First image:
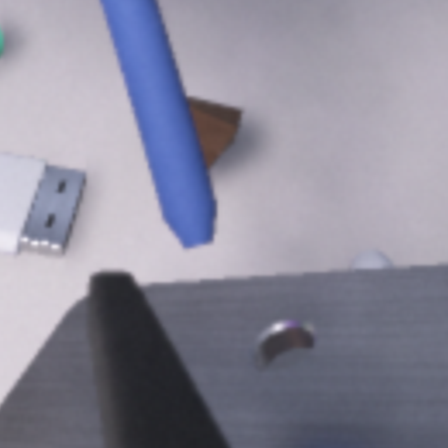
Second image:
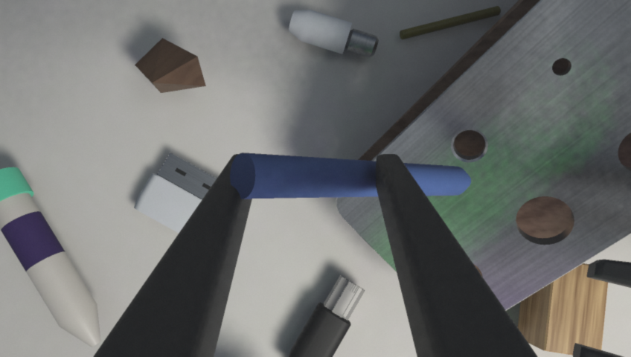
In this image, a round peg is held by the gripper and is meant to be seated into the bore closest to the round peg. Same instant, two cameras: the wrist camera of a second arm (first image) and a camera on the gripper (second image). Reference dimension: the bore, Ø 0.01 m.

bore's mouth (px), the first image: (282, 345)
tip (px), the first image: (199, 245)
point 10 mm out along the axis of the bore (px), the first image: (260, 296)
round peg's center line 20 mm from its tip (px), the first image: (162, 113)
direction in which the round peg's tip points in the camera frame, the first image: [0.25, 0.97, -0.01]
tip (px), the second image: (464, 180)
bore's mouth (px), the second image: (469, 145)
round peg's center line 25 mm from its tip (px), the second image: (411, 179)
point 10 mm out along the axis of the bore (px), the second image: (468, 153)
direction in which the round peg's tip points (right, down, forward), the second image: [0.74, 0.02, 0.67]
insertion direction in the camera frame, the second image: [0.33, -0.31, 0.89]
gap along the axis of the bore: 23 mm
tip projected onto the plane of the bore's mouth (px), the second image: (466, 159)
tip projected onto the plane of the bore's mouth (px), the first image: (255, 358)
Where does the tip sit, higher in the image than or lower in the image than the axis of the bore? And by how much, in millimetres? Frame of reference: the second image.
5 mm lower
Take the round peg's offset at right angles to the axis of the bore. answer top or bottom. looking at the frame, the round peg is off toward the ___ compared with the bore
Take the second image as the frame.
bottom
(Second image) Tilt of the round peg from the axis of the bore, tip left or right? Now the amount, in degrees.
30 deg right
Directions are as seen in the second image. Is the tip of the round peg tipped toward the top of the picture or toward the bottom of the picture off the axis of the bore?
down
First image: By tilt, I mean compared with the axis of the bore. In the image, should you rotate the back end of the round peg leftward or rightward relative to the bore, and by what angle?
Leftward, 11°
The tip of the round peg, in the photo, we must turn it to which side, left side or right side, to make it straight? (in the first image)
right
